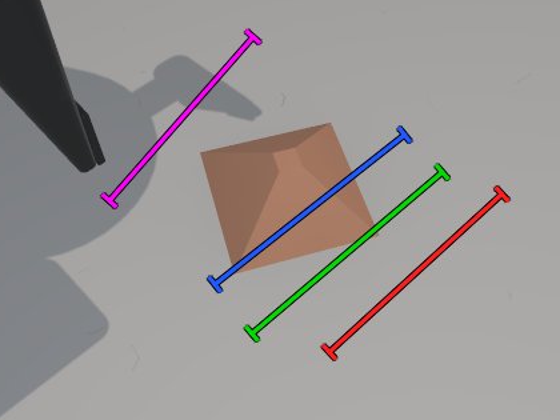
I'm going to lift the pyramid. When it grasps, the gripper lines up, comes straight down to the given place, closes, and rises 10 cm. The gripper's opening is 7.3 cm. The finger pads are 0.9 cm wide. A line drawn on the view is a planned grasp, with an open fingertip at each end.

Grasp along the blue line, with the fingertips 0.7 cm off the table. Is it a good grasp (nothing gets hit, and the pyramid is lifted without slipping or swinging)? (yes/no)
no
